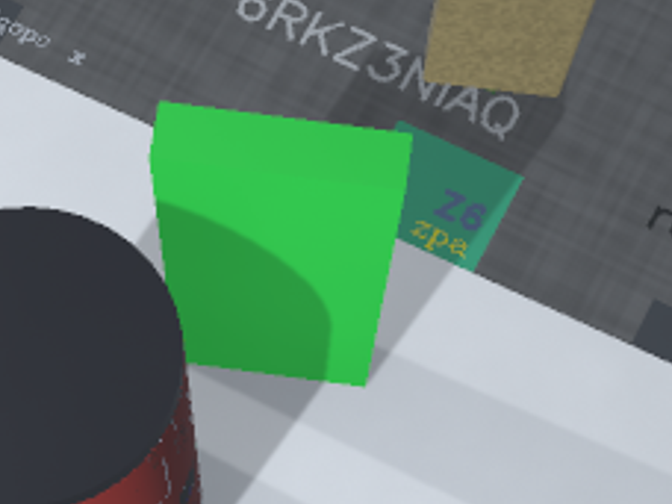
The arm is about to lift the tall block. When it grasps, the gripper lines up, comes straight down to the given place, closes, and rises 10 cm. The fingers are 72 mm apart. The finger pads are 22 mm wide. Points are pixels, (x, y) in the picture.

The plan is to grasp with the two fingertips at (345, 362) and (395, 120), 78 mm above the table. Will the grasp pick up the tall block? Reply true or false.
true
